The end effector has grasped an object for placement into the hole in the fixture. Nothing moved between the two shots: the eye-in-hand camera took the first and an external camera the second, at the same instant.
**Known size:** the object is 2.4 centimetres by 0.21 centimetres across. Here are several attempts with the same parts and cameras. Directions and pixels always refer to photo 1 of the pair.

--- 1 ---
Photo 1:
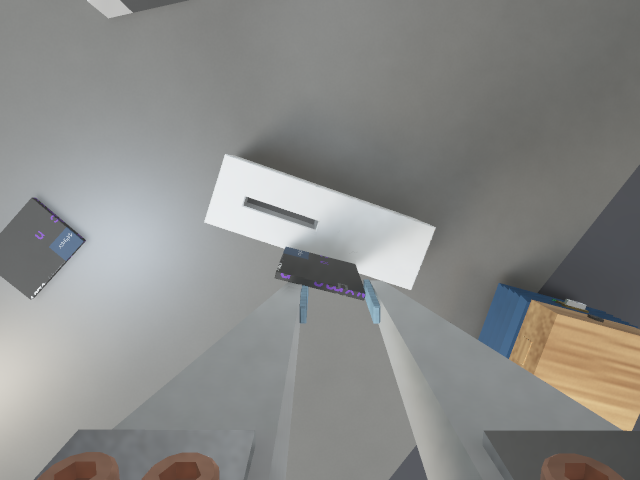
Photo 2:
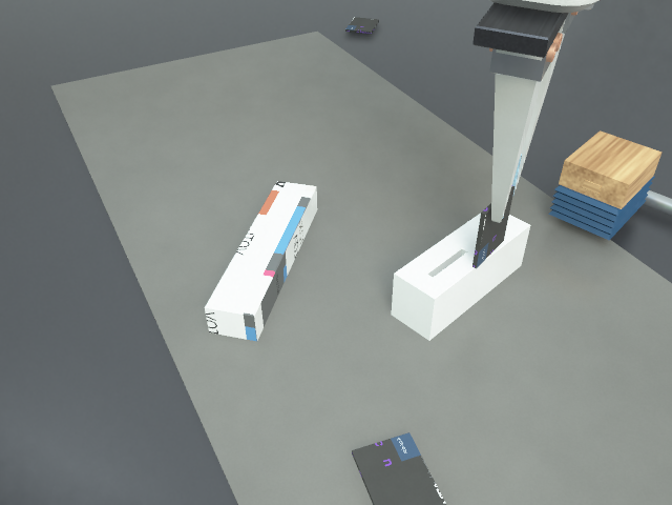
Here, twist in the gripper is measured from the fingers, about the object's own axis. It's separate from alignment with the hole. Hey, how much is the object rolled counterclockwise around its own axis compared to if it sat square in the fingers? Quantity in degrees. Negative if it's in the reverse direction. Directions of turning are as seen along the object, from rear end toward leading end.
-15

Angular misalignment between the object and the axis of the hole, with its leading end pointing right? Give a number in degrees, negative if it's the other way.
+4

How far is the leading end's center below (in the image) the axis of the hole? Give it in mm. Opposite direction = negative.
+14.9

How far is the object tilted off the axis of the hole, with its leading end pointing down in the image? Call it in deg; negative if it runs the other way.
0

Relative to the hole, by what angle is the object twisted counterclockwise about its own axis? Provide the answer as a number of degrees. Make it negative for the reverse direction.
+5

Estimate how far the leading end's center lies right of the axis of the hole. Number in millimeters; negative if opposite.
+12.7
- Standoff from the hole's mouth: 0.9 mm

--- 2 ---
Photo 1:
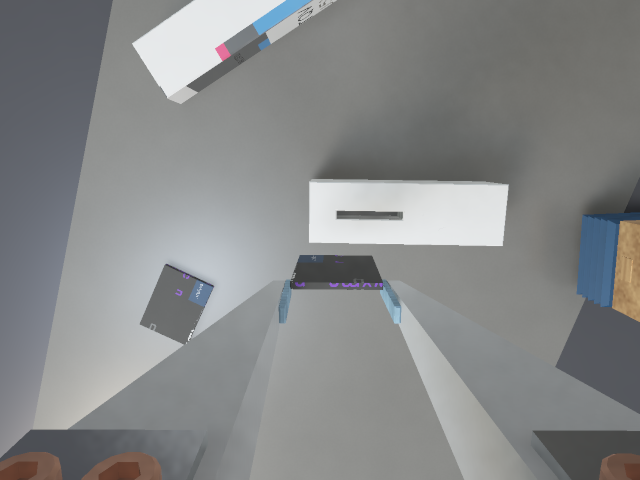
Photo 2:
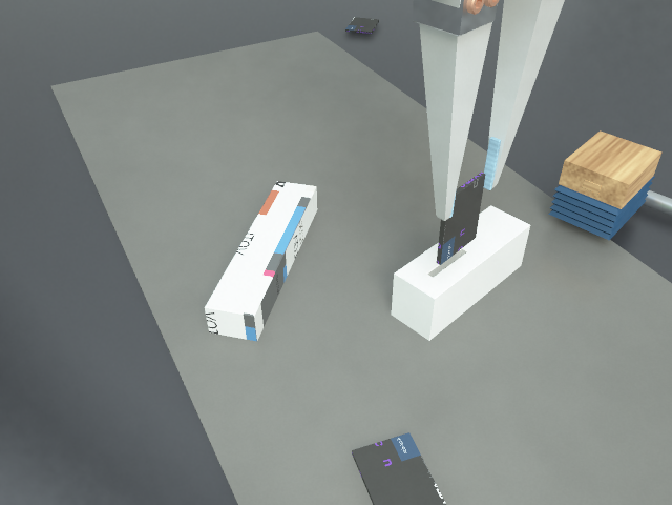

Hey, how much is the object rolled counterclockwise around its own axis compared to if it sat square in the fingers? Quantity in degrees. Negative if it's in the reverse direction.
0

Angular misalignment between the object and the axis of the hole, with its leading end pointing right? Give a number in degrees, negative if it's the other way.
+1

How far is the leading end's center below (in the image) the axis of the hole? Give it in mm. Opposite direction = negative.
+11.7

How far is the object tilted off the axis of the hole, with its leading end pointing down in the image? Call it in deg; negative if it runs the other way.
0

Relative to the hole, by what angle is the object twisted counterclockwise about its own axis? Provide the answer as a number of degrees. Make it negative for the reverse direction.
+1

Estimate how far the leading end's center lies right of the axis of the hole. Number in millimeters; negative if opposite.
-13.2
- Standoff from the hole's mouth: 21.4 mm

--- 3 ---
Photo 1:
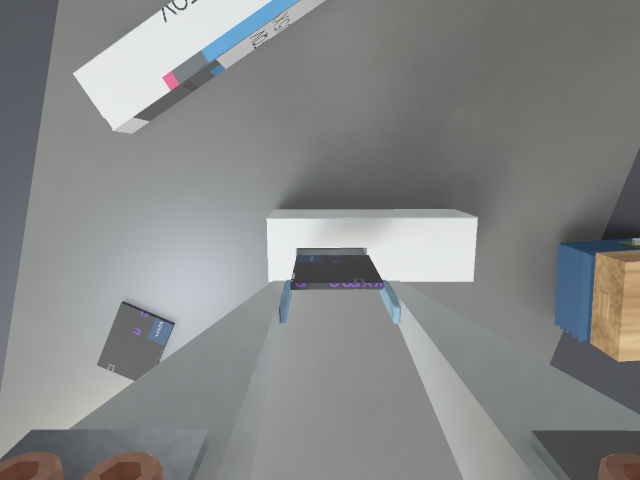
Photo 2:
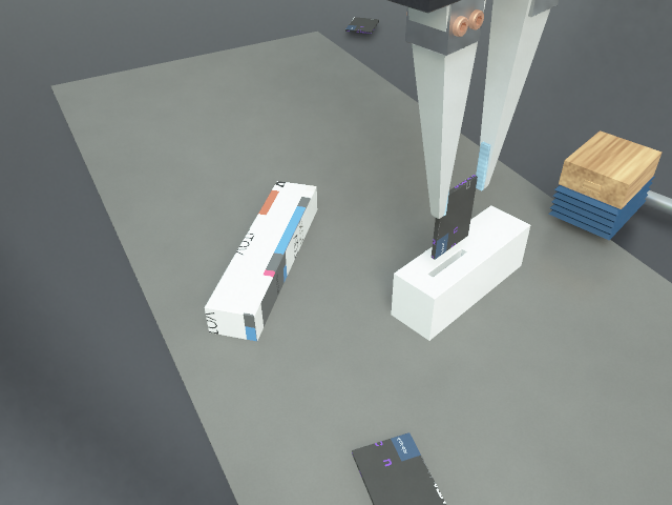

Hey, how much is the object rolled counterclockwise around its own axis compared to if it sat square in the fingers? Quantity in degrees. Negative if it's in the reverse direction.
0

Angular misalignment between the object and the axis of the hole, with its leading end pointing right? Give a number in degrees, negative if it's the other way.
0

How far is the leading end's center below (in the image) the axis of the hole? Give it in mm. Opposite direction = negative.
0.0

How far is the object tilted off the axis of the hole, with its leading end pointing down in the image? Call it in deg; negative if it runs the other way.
0

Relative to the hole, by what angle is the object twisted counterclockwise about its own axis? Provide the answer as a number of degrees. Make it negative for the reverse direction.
0

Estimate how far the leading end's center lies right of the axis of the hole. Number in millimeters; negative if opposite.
0.0
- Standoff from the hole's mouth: 9.0 mm
